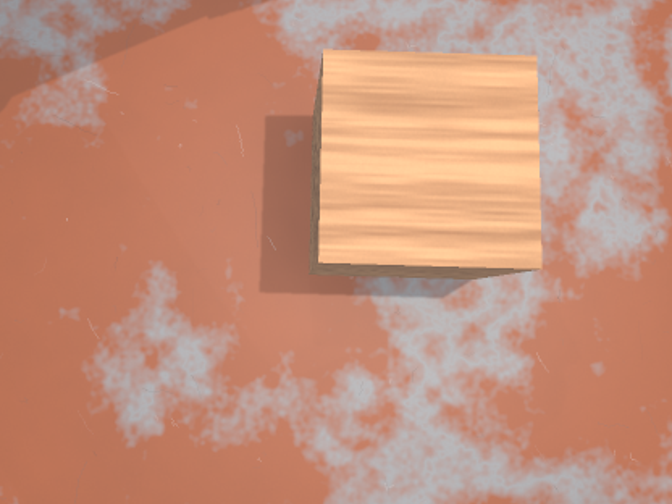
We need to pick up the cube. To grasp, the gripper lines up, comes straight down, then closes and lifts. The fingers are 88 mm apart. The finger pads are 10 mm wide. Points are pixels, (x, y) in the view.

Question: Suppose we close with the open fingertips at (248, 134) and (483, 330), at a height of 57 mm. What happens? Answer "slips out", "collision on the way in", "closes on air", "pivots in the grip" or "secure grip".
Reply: slips out
